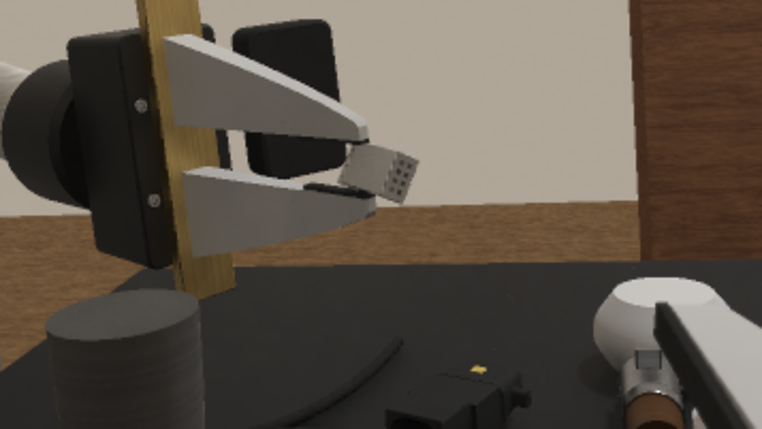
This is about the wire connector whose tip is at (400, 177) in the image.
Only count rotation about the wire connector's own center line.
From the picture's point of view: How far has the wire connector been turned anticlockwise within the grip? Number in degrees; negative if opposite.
-31
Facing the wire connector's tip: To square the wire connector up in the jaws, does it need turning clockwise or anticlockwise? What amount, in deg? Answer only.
31 degrees anticlockwise
